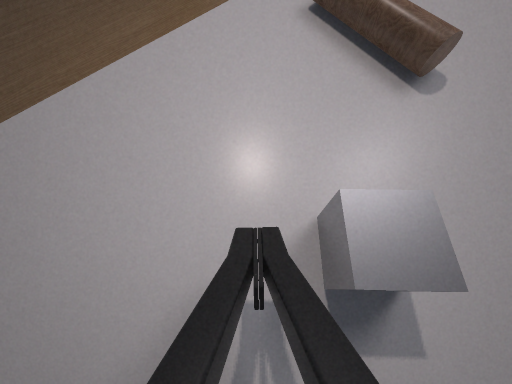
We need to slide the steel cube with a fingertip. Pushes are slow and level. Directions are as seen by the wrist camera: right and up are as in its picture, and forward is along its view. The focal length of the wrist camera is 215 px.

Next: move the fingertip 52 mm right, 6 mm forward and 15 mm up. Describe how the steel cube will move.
It slides, and turns clockwise by about 10° (seen from above).
